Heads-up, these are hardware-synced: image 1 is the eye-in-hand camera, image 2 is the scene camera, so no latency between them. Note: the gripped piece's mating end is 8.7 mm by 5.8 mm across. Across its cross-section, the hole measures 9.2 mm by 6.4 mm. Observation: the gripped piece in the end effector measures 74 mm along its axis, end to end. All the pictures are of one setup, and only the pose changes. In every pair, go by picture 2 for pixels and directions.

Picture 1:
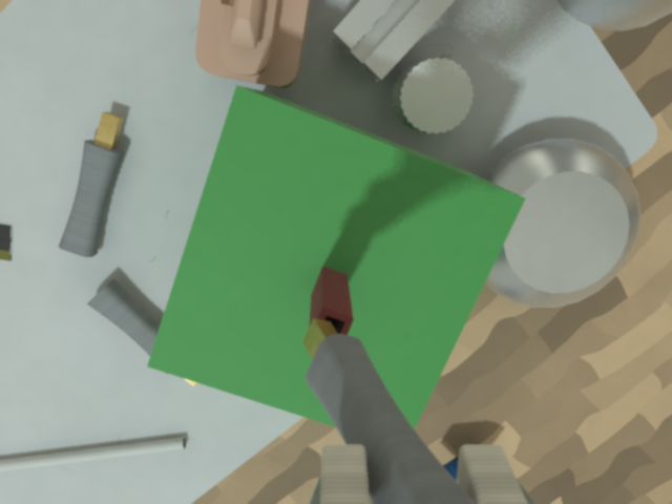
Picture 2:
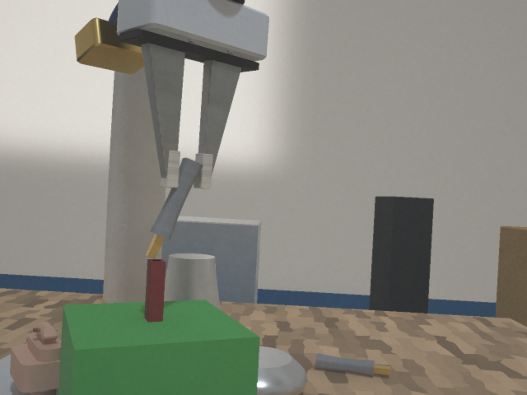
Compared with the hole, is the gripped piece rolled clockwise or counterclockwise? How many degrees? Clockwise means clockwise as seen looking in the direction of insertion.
2 deg clockwise

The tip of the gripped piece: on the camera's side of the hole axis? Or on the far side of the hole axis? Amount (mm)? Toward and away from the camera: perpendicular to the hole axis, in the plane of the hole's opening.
1.5 mm to the camera's side

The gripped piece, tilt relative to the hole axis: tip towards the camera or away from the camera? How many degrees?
3 deg towards

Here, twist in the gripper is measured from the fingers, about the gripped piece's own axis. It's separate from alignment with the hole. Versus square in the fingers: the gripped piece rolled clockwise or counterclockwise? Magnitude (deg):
25 deg clockwise

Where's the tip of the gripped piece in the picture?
x=150, y=257

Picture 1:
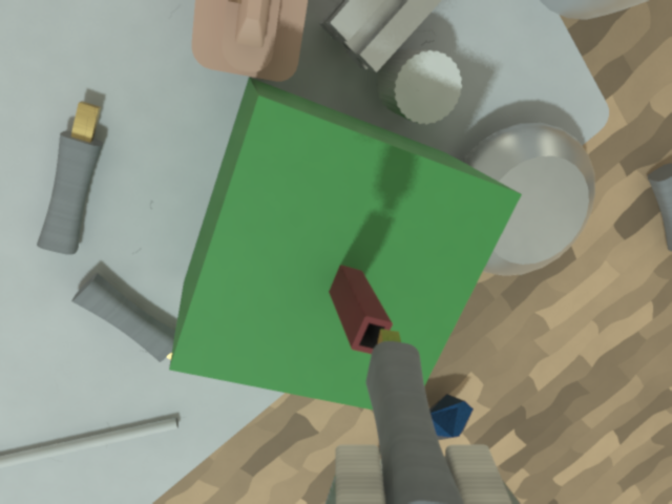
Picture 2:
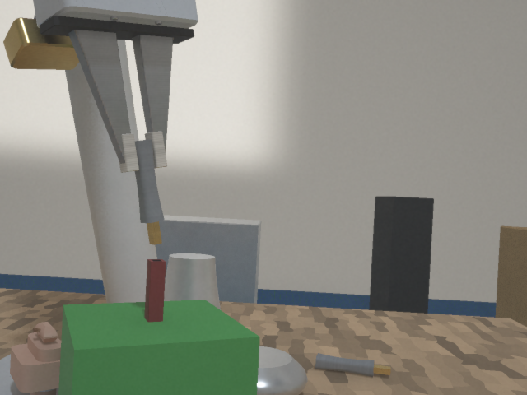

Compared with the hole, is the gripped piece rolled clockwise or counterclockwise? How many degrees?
12 deg counterclockwise

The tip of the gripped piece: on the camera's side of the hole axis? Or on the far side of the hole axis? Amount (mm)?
4.9 mm to the far side

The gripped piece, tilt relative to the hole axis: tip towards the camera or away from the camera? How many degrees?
3 deg away

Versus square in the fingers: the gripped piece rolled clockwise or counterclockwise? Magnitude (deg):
9 deg clockwise

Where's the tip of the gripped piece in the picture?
x=155, y=243

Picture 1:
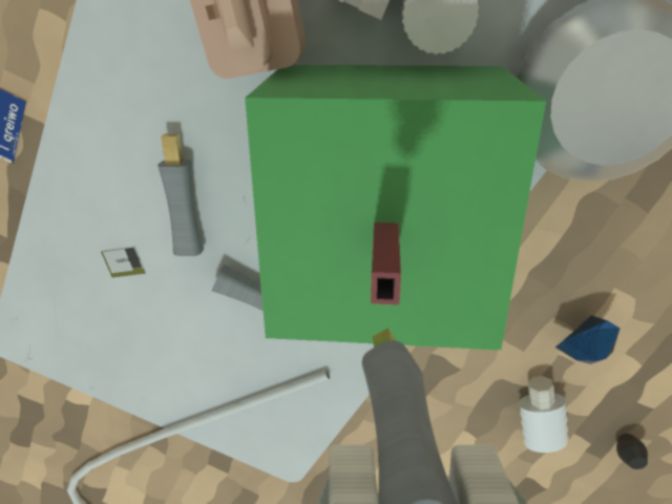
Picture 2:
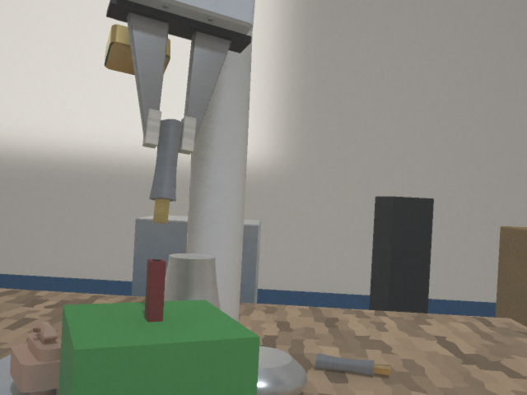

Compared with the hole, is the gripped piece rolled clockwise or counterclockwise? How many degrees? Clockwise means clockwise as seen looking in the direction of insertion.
32 deg counterclockwise

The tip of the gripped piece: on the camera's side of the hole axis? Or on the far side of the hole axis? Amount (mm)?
2.5 mm to the camera's side

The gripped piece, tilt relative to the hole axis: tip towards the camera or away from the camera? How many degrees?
10 deg towards

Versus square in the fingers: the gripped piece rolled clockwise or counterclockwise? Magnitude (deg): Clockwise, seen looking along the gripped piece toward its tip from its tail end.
32 deg counterclockwise

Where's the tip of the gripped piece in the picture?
x=160, y=222

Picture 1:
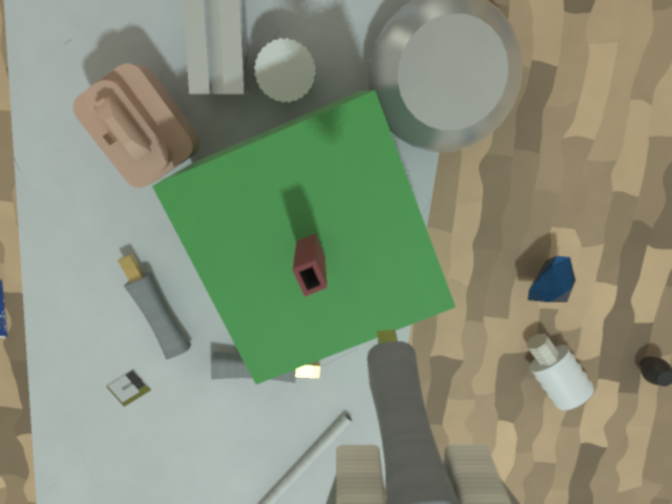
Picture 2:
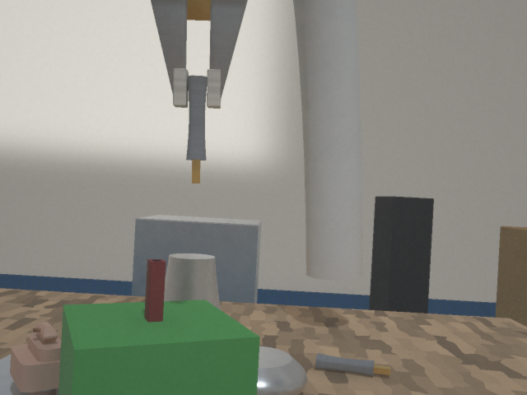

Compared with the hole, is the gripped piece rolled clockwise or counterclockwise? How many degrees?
17 deg clockwise

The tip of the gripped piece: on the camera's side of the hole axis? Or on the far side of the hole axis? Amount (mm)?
4.4 mm to the camera's side

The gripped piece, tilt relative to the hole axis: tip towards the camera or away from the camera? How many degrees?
1 deg away

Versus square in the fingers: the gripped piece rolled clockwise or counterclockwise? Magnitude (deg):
6 deg counterclockwise

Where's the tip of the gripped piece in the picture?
x=195, y=183

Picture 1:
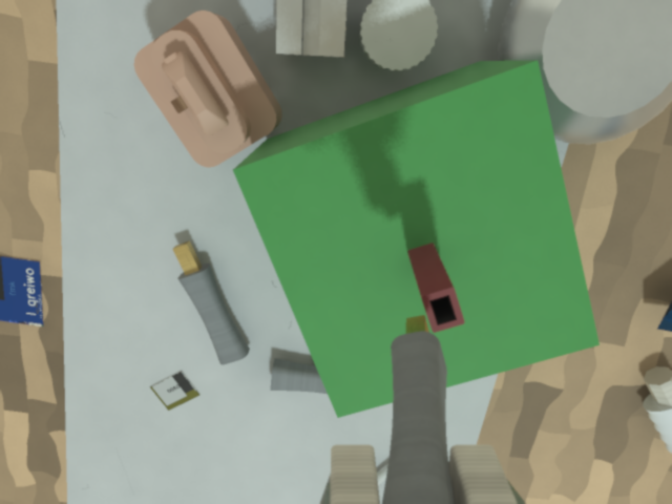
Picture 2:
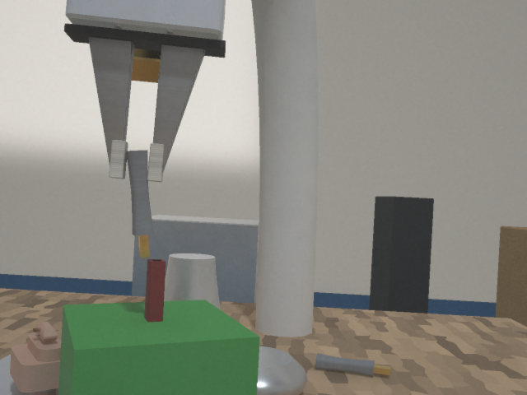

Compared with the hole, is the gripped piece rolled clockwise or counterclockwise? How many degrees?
3 deg clockwise

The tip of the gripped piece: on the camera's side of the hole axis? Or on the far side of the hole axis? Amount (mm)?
3.6 mm to the camera's side

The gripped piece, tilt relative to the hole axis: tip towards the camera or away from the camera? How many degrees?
4 deg away

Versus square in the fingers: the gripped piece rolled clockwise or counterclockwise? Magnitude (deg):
17 deg counterclockwise

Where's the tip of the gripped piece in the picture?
x=144, y=256
